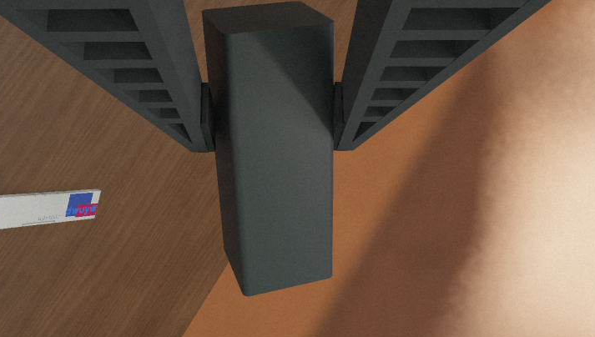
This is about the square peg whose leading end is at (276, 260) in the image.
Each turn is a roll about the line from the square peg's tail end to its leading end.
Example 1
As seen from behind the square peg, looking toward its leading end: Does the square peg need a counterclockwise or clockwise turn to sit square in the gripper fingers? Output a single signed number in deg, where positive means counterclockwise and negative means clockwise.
-16
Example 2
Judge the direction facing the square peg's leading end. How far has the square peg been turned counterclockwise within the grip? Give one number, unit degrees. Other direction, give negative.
-16
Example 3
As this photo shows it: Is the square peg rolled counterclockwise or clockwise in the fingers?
Counterclockwise
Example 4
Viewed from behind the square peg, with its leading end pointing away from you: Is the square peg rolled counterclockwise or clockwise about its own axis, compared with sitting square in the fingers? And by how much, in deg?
16 degrees counterclockwise
